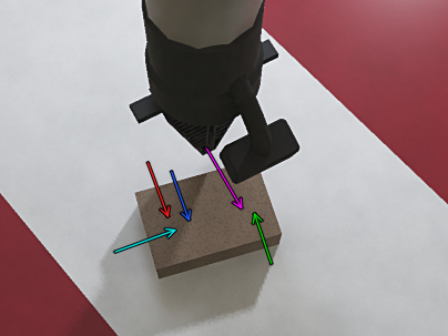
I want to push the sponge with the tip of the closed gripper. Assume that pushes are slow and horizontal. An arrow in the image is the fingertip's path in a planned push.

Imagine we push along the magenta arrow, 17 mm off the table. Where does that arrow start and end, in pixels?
From (206, 148) to (241, 208)

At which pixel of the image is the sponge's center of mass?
(207, 218)

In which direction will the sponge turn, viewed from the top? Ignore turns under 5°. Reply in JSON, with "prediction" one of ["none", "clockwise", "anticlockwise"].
{"prediction": "clockwise"}
